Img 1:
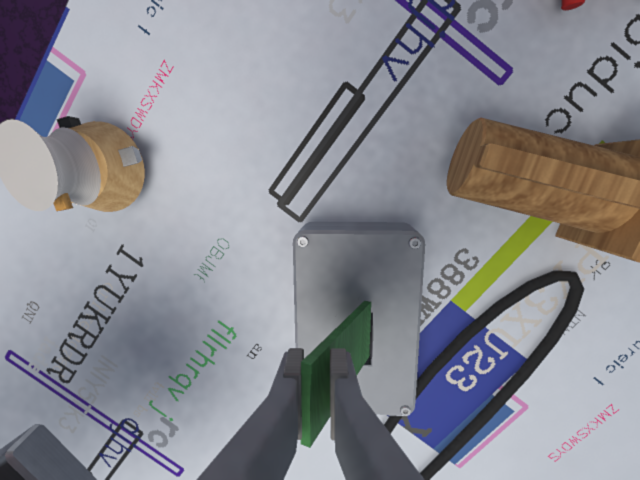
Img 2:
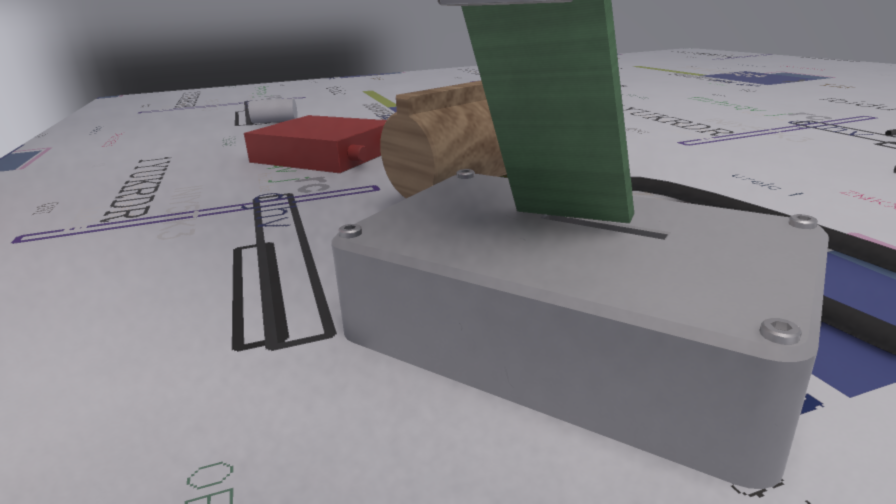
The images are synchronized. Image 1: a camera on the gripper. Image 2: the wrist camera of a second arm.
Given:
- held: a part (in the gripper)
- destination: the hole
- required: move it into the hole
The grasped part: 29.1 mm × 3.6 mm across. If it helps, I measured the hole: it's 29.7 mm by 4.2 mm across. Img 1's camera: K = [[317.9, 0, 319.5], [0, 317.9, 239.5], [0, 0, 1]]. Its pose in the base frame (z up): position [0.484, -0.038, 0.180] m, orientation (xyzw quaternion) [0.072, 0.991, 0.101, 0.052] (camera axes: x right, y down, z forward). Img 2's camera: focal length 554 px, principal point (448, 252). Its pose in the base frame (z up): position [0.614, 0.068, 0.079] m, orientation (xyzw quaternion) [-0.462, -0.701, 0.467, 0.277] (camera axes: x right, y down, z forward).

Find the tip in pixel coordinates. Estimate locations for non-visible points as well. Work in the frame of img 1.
(366, 328)

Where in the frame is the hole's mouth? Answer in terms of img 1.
(368, 339)

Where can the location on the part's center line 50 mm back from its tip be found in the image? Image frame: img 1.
(326, 379)

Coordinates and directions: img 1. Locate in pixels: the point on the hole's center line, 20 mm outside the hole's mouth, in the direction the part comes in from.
(370, 362)

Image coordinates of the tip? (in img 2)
(572, 213)

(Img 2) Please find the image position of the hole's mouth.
(602, 224)

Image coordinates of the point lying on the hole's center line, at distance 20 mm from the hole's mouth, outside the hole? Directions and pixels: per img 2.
(608, 142)

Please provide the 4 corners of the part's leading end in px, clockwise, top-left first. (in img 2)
(522, 203), (634, 214), (629, 224), (517, 212)

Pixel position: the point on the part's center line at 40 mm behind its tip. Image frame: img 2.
(542, 58)

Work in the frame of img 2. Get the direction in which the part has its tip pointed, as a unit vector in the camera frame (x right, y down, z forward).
[0.29, 0.74, 0.61]

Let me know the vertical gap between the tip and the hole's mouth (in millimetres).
2.1 mm

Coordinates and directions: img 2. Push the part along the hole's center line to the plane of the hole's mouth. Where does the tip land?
(572, 221)

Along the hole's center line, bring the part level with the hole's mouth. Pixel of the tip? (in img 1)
(366, 326)

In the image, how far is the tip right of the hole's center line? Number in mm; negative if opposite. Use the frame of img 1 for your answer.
0.0

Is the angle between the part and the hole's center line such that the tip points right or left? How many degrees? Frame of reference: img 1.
Right, 19.5°

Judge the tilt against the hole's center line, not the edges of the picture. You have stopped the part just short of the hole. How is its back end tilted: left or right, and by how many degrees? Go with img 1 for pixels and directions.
Left, 19.5°

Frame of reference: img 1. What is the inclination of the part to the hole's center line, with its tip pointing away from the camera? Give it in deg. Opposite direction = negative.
6.9

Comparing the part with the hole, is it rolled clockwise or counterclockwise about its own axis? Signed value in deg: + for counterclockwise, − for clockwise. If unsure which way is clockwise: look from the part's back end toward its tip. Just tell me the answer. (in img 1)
-0.3

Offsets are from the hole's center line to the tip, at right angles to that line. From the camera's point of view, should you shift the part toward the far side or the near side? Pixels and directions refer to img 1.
The far side

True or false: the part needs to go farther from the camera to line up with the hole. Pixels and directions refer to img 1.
True

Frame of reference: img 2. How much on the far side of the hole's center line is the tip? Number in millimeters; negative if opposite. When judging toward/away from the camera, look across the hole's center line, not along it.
1.5

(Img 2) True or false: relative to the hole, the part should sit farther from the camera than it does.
False
